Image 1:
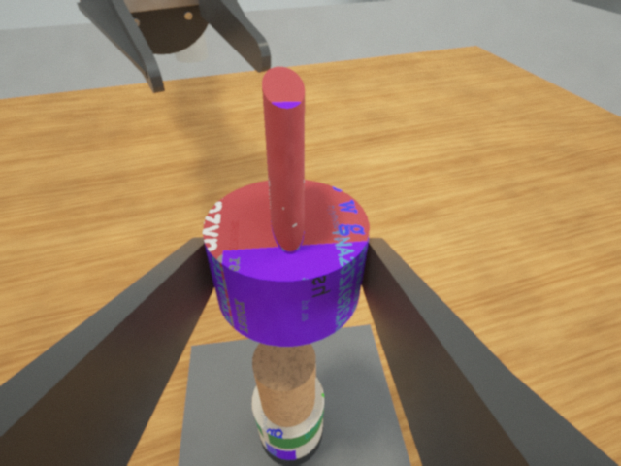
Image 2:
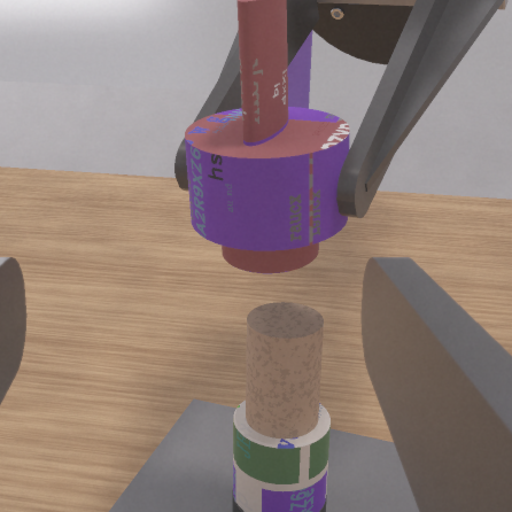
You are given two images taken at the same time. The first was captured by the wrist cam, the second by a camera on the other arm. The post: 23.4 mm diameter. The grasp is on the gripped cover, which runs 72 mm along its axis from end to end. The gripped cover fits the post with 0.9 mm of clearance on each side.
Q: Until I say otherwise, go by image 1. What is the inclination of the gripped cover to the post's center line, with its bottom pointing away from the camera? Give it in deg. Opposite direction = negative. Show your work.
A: If it were straight, the gripped cover would be seen about 35° from end-on
It's seen about 39° from end-on
Its back end leans 39 - 35 = 4° away from the camera, so its bottom points toward the camera
=> -4

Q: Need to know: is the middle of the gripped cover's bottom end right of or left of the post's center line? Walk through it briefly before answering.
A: Bottom at (289,307), post at (284,359)
Gap along the axis ≈ 24.2 mm
Pushed straight on, it lands at (292,345)
Its miss has a component of 9.5 px right
Scale that way ≈ 2.69 px/mm
Offset = 9.5 / 2.69 = 3.5 mm
=> Right

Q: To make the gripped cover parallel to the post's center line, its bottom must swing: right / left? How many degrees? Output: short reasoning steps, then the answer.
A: Bottom at (289,307)
50 mm back along its center line: (285,176)
If it were straight, that would be at (281,185)
The difference has a component of 5.2 px right
At about 4.15 px/mm, that's 5.2 / 4.15 = 1.3 mm
Its back end leans asin(1.3 / 50) = 1° that way, so its bottom points left
=> 1° right

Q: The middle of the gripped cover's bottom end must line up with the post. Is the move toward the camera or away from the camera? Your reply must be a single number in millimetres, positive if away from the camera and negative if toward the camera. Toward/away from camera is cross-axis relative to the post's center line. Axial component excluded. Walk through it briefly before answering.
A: Image 1: bottom at (289,307), post at (284,359)
Image 2: bottom at (270,251), post at (285,319)
Let g be the gap along the axis, d the offset away from image 1's camera, and s the offset to the right in image 1
s ≈ 3.5 mm
In image 1 it looks 15.7 mm out along the axis: 0.46 g + 0.89 d - 0.02 s = 15.7
In image 2 it looks 19.5 mm out along the axis: 0.88 g - 0.45 d + 0.14 s = 19.5
Solving: g = 24.3 mm, d = 5.2 mm
=> -5.2
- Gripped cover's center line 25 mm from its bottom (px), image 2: (267,169)
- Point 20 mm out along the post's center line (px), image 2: (287,259)
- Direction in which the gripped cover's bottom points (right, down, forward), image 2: [0.04, 0.89, 0.44]
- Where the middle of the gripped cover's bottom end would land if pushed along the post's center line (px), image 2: (268,325)
